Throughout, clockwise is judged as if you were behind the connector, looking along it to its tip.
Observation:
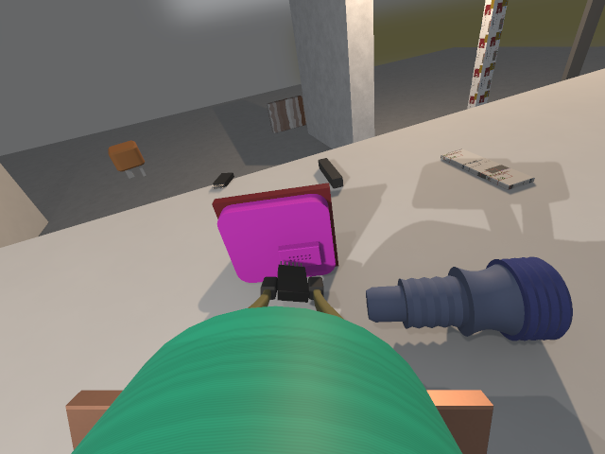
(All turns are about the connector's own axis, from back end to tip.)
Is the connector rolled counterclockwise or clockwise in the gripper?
clockwise
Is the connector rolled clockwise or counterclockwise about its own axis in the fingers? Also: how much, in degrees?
clockwise, 9 deg
